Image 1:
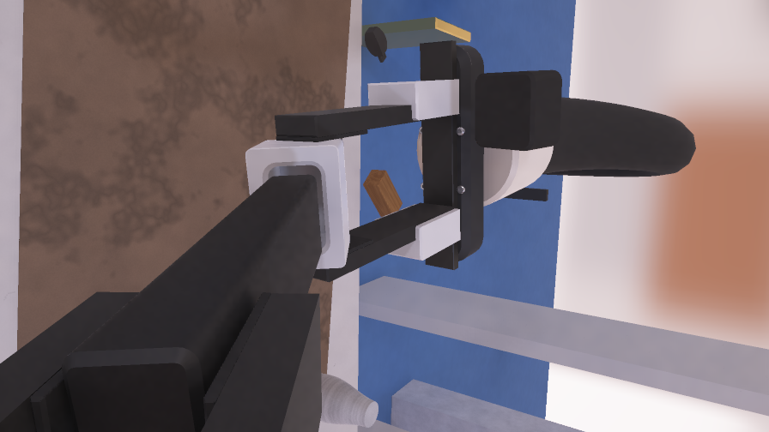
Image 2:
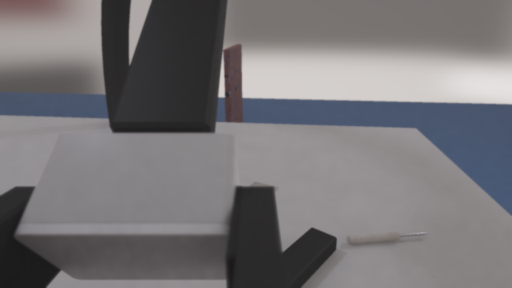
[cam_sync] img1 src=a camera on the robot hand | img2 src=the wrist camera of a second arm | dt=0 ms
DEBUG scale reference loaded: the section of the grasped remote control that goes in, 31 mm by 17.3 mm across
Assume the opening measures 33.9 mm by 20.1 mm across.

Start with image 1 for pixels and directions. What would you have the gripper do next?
It's lined up and straight, so guide it straight in.
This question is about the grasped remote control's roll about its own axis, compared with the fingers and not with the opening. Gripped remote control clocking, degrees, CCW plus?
+3°
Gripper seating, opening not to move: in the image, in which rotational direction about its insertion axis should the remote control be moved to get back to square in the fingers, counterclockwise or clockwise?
Clockwise
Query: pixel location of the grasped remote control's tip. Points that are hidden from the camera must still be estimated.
[295, 216]
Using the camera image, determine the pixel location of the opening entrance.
[296, 210]
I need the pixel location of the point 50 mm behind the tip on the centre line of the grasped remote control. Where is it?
[267, 262]
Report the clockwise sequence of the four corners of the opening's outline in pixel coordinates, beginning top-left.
[266, 167], [319, 165], [326, 251], [274, 253]
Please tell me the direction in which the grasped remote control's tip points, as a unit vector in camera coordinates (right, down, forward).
[-0.01, -0.25, 0.97]
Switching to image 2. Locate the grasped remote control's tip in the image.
[163, 142]
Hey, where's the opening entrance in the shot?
[159, 167]
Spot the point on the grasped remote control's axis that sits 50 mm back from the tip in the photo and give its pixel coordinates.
[183, 45]
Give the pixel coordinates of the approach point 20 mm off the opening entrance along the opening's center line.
[169, 118]
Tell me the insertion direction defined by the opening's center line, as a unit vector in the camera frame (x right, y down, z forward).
[0.00, 0.80, -0.60]
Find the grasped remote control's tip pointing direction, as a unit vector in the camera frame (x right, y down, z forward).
[0.00, 0.80, -0.60]
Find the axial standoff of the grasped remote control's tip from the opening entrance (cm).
0.89 cm
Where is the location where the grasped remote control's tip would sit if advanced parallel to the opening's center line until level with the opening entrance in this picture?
[158, 165]
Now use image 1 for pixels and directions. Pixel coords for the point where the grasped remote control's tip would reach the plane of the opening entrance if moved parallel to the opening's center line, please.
[299, 210]
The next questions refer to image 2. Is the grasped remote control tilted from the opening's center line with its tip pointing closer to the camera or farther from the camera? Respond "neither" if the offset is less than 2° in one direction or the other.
neither
